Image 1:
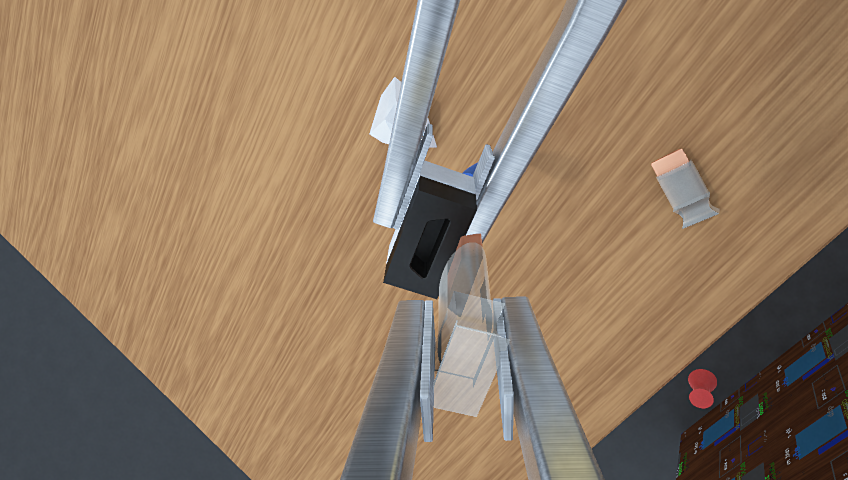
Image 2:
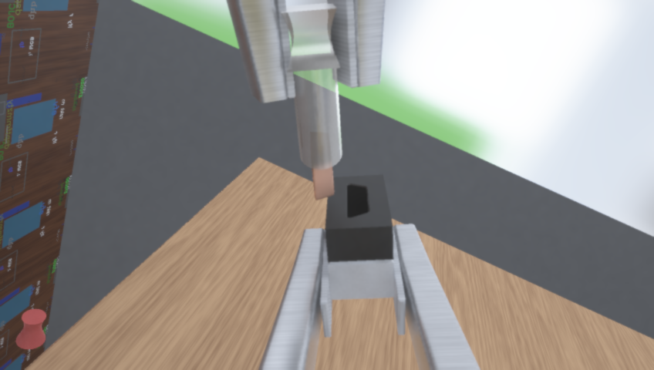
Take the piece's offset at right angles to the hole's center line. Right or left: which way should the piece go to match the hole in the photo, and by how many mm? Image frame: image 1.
Left, 10 mm
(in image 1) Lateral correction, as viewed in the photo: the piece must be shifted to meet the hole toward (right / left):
Left
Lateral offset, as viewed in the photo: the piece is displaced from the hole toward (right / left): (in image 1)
Right
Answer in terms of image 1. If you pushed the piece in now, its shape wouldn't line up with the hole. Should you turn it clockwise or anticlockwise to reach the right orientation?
Turn it clockwise.
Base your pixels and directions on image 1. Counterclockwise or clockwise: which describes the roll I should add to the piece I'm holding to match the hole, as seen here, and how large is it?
Clockwise, 4°.
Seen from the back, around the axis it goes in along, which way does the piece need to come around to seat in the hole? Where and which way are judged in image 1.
Clockwise
